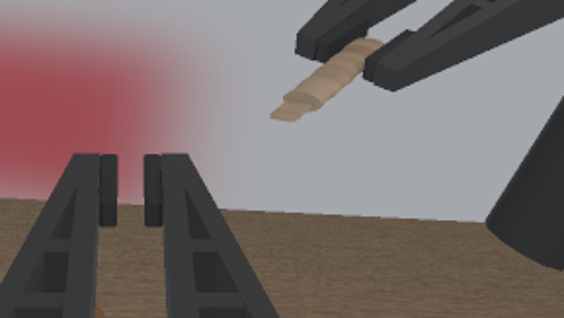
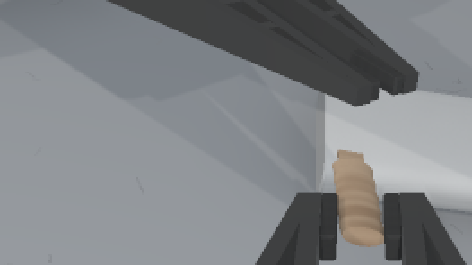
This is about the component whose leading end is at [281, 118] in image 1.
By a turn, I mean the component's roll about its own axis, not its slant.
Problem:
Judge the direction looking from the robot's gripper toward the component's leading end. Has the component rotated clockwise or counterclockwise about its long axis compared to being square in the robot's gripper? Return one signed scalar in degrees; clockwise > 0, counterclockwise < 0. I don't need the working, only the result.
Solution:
+13
